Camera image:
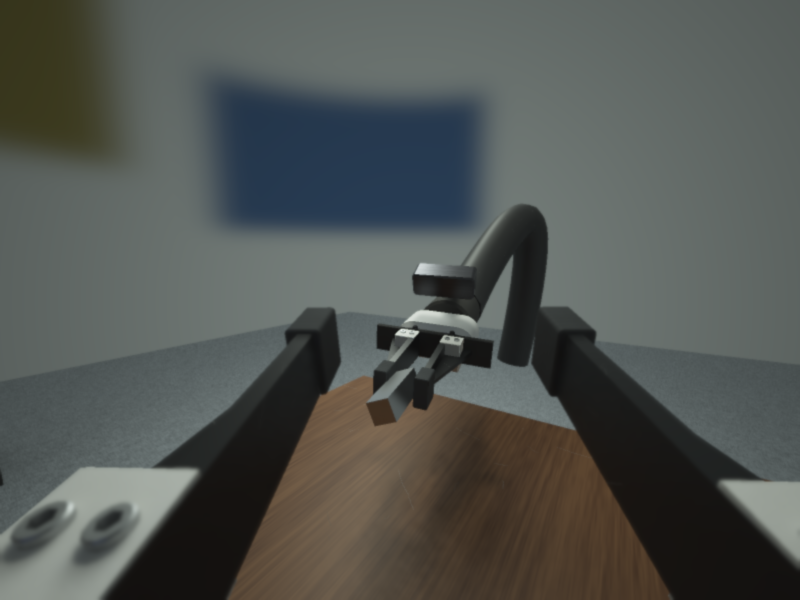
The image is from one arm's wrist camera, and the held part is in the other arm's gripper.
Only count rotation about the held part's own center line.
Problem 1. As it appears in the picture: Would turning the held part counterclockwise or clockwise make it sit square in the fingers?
clockwise

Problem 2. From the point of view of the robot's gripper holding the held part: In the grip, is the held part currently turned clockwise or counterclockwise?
clockwise
